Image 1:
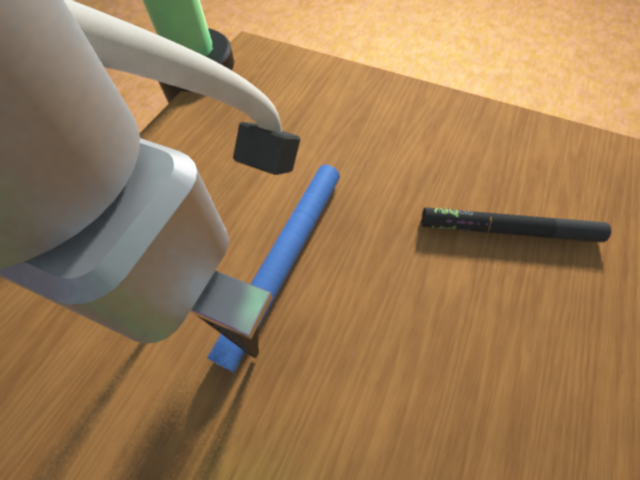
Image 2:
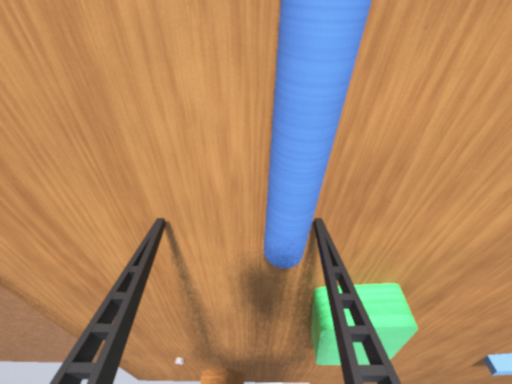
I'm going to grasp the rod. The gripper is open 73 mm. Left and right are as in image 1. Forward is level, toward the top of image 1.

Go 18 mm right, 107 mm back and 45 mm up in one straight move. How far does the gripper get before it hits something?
All the way
